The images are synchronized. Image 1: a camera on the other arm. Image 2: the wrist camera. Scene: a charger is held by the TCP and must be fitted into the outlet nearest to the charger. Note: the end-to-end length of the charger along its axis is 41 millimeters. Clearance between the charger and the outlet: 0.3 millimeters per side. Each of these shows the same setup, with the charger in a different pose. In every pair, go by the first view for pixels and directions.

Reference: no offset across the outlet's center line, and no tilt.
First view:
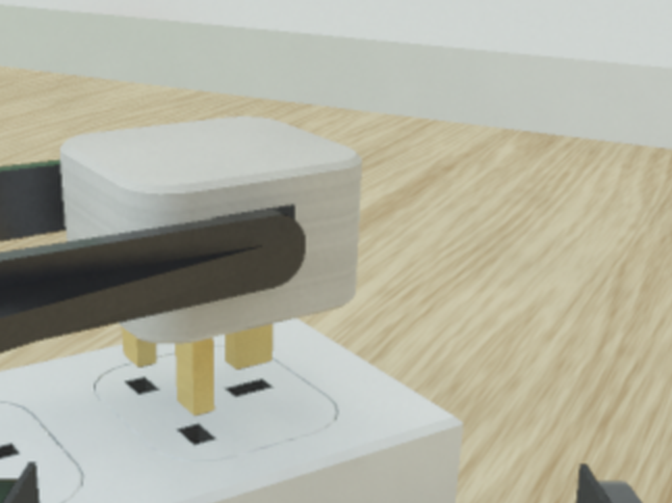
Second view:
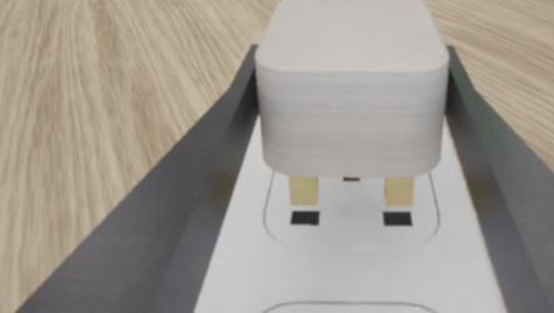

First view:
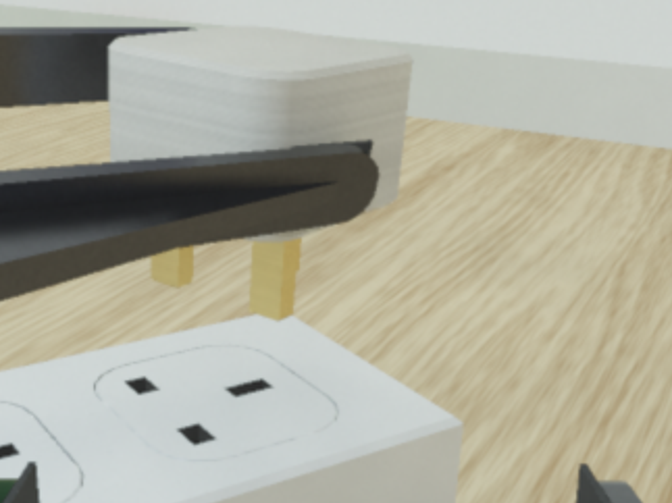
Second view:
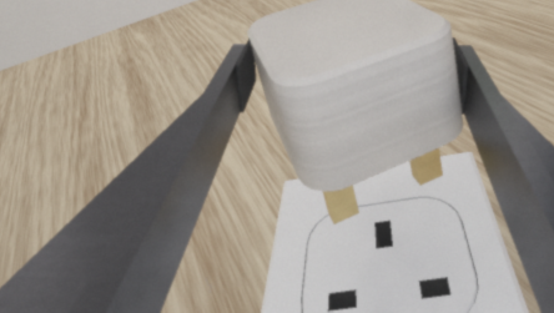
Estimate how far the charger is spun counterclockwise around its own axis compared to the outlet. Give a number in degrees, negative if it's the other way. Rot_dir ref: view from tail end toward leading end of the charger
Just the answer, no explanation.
22

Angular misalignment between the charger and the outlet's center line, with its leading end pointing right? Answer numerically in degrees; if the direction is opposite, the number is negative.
-3

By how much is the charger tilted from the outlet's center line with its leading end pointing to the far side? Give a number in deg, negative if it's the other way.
-1

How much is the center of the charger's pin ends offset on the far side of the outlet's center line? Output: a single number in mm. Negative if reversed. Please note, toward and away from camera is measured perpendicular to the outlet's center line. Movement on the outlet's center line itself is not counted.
3.6

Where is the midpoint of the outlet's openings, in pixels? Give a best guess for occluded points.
x=214, y=396

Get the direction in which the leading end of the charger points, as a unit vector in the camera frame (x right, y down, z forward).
[-0.07, 0.90, 0.43]

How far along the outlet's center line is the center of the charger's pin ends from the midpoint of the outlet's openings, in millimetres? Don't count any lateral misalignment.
20.7 mm

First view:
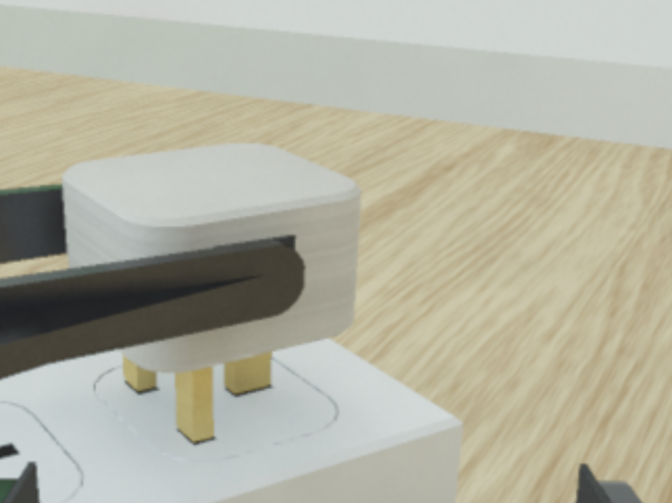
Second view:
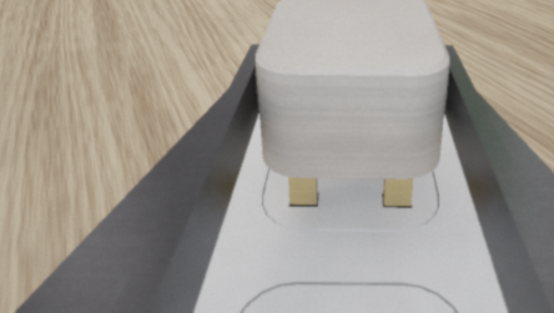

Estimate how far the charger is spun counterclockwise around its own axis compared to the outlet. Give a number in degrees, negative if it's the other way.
0

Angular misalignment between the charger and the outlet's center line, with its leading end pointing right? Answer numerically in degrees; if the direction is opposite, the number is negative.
0

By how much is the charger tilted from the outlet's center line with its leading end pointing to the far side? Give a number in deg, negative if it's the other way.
0

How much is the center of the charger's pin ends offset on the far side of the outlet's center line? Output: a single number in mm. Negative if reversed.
-0.1

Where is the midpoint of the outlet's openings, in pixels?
x=214, y=396

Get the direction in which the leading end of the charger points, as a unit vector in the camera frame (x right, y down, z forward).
[-0.03, 0.89, 0.45]

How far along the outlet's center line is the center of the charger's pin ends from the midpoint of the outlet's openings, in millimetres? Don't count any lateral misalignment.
0.2 mm
